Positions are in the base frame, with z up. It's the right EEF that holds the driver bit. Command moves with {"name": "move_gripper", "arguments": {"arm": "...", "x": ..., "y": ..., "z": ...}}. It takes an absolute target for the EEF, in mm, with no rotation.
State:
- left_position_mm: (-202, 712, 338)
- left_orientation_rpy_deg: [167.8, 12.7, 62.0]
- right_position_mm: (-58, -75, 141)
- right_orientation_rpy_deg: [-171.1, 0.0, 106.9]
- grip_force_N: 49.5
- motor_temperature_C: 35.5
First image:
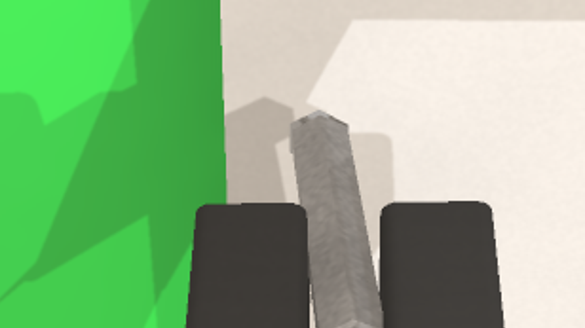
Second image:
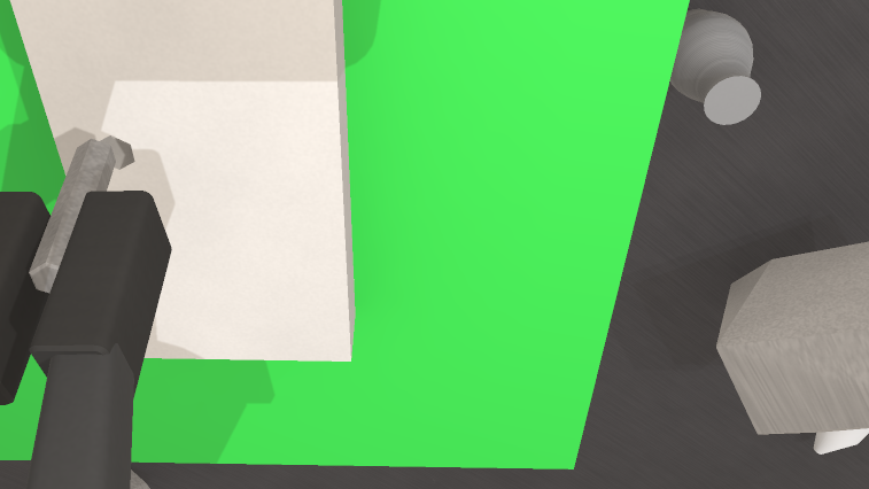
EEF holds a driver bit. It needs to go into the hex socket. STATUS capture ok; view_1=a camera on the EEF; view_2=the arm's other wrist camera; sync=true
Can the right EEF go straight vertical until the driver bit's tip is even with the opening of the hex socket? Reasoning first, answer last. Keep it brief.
Now at (-58, -75, 141)
Move by (0, 0, -7)
x: -58 + 0 = -58
y: -75 + 0 = -75
z: 141 - 7 = 134
=> {"name": "move_gripper", "arguments": {"arm": "right", "x": -58, "y": -75, "z": 134}}
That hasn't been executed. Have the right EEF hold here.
{"name": "move_gripper", "arguments": {"arm": "right", "x": -58, "y": -75, "z": 141}}
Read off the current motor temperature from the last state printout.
35.5 C
